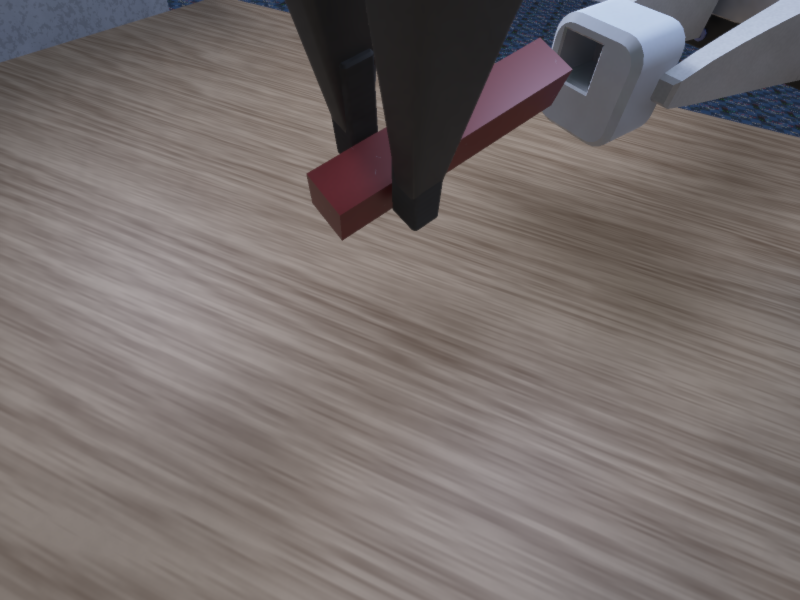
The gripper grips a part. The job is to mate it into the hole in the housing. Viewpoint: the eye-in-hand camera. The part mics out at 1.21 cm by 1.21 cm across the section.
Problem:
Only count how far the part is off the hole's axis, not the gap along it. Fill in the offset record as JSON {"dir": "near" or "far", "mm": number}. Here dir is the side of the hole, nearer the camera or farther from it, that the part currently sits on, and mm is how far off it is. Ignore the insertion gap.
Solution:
{"dir": "near", "mm": 1.3}
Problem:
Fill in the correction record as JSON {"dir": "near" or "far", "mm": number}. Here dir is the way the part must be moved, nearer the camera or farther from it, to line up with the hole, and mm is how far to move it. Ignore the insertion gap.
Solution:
{"dir": "far", "mm": 1.3}
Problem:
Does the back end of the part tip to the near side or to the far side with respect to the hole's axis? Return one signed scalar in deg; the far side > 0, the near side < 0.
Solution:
0
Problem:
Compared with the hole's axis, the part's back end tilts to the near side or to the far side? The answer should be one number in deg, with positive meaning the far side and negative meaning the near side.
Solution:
0
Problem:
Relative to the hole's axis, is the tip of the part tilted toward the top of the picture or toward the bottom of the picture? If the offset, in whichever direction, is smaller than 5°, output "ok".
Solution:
Up
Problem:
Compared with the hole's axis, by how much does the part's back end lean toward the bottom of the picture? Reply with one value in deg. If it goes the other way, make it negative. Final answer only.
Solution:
8
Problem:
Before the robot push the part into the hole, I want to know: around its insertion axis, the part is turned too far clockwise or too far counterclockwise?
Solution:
Too far clockwise
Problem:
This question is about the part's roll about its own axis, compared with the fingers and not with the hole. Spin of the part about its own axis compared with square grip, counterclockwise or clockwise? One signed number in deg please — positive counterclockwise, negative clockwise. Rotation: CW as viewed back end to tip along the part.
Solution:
-8
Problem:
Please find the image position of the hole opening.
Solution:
(575, 61)
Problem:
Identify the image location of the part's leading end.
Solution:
(545, 72)
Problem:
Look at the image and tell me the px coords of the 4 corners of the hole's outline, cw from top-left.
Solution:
(566, 28), (601, 45), (585, 93), (552, 75)
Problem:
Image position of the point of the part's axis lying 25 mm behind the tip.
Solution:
(476, 115)
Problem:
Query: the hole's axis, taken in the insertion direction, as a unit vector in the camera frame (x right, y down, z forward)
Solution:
[0.83, -0.46, 0.31]
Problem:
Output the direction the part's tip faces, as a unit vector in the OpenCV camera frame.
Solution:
[0.78, -0.57, 0.25]
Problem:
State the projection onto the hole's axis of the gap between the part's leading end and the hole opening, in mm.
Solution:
12.8
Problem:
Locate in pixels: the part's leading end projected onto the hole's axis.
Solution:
(542, 74)
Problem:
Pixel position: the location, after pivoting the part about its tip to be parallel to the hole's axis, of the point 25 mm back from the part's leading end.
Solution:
(472, 101)
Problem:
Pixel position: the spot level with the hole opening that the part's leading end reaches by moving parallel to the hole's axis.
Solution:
(579, 59)
